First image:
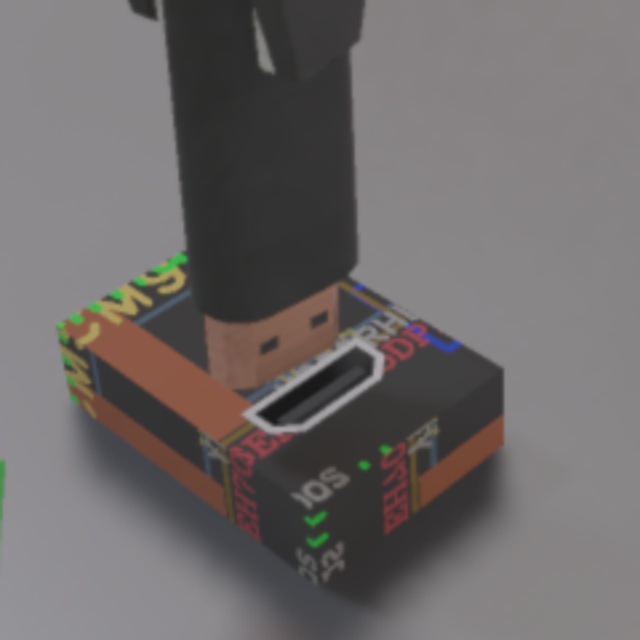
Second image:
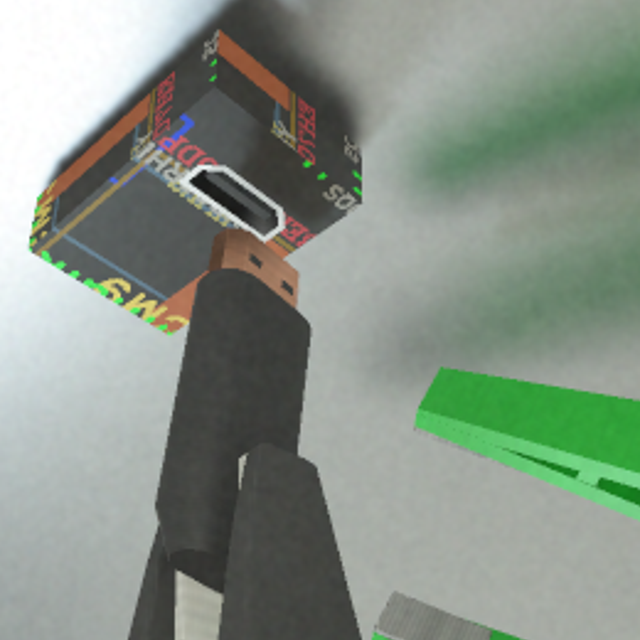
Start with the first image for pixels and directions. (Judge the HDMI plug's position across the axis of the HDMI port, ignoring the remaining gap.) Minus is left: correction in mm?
3.7 mm

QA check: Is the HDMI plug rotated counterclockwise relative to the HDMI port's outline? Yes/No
No

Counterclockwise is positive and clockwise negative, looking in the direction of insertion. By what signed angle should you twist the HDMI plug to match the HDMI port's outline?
+2°

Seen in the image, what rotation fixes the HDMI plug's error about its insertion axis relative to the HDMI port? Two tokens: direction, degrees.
anticlockwise 2

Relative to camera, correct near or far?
Far

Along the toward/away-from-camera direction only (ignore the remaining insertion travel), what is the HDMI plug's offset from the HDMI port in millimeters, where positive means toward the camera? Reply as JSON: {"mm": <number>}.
{"mm": 3.1}

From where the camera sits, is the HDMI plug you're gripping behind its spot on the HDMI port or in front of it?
In front

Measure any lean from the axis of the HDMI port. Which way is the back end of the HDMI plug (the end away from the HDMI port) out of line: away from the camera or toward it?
Away from the camera

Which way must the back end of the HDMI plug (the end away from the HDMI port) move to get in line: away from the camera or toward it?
Toward it
